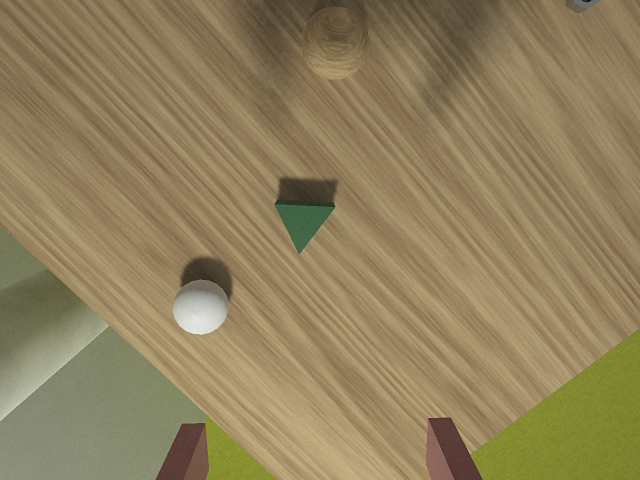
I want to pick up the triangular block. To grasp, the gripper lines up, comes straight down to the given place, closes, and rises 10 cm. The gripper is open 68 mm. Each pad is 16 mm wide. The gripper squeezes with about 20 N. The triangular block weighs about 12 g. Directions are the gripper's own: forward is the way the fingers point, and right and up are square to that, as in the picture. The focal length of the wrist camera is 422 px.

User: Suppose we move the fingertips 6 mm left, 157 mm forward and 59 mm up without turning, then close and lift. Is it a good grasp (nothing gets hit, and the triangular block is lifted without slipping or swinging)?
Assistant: Yes
